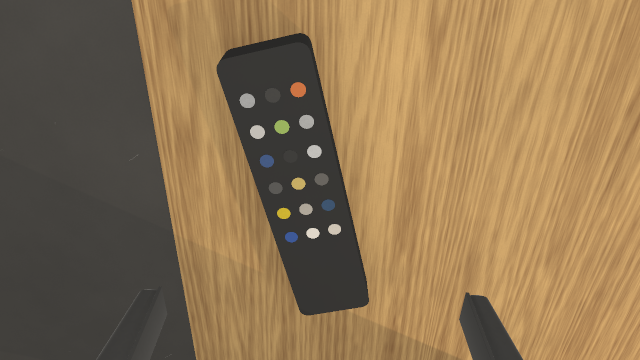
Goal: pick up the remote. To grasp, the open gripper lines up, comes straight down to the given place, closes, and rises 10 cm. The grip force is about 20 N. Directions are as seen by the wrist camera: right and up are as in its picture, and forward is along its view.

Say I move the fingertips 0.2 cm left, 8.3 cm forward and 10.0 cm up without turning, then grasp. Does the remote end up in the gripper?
No.

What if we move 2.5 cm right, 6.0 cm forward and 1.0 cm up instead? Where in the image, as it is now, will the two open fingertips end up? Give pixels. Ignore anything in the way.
(280, 235) and (478, 239)

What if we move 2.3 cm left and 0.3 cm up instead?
(75, 289) and (373, 294)

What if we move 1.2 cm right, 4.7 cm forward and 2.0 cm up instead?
(242, 212) and (456, 217)

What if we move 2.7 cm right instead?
(267, 300) and (564, 305)
